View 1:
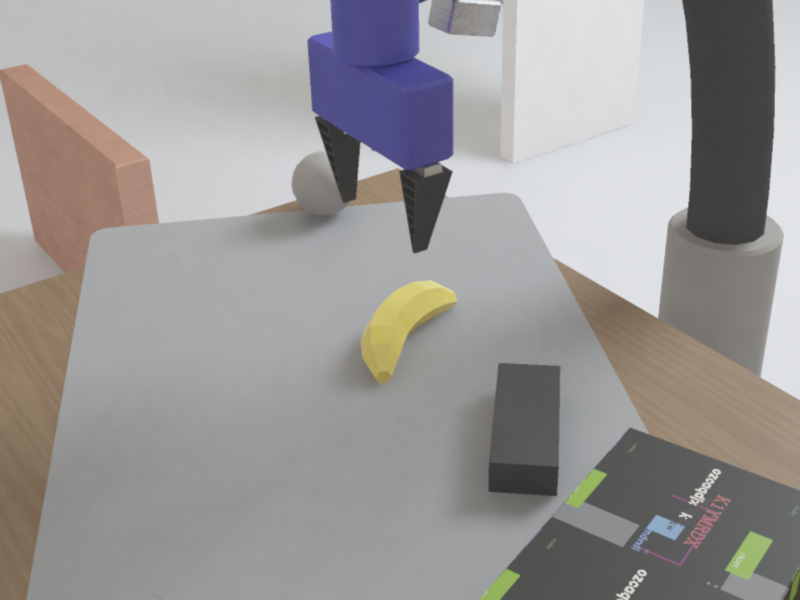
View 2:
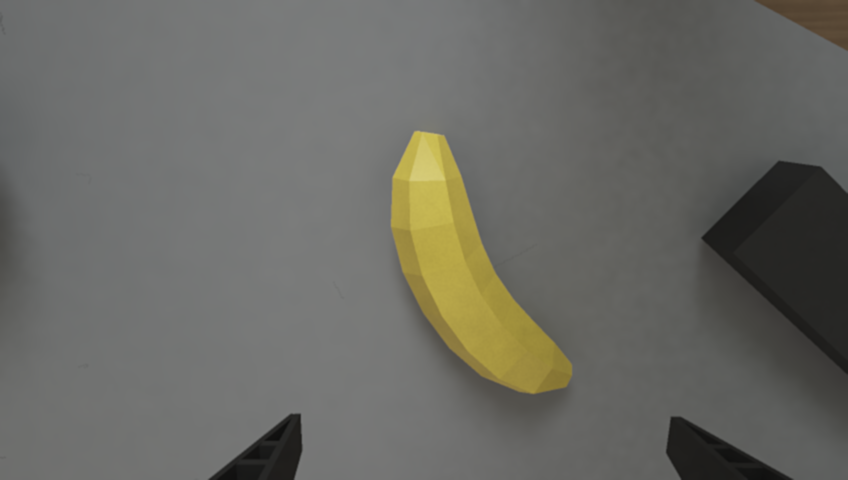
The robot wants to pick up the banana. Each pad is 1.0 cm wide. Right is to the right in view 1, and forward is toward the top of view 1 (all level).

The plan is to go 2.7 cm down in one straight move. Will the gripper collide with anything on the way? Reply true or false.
false
